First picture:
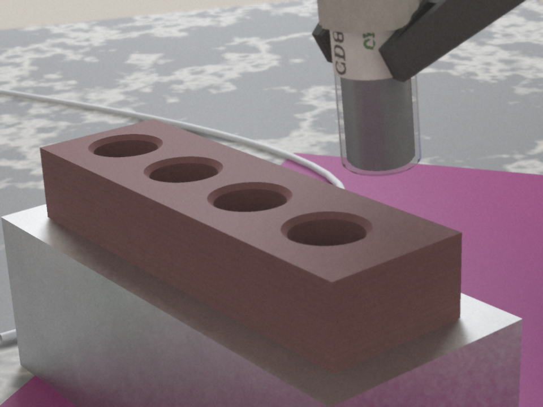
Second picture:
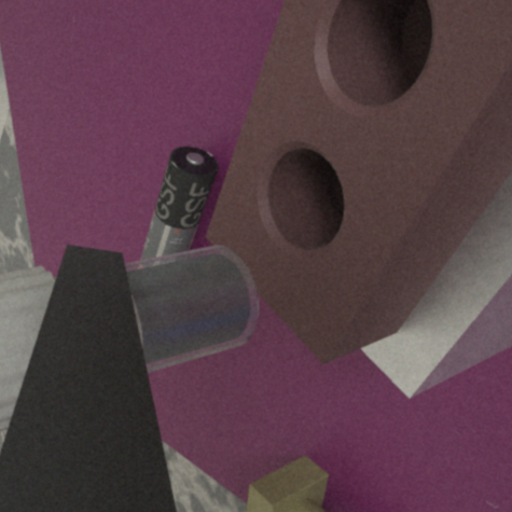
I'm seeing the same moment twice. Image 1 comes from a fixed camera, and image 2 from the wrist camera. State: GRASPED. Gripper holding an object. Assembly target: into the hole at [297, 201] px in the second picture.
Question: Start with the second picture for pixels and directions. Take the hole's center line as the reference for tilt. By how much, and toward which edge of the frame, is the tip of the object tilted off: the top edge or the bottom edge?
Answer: 3.4° toward the bottom edge
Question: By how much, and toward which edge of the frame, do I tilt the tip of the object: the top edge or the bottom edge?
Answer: 3.4° toward the top edge
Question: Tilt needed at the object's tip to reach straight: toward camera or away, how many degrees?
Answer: Away, 2.6°
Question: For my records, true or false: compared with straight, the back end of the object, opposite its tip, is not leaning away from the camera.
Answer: False
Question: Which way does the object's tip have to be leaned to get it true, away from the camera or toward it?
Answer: Away
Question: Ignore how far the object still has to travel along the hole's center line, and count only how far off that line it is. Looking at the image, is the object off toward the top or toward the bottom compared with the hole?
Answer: It's off toward the bottom of the image.
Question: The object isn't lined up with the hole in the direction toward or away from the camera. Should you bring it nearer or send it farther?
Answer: Nearer
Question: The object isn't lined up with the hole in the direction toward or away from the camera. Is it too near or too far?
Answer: Too far
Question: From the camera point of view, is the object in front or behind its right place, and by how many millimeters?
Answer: Behind, 4.8 mm
